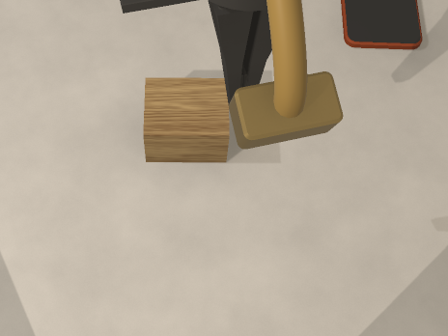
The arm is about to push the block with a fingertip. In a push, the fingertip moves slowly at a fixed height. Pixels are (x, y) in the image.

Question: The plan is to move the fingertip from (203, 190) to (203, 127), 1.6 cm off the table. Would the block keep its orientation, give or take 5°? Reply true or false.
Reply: false
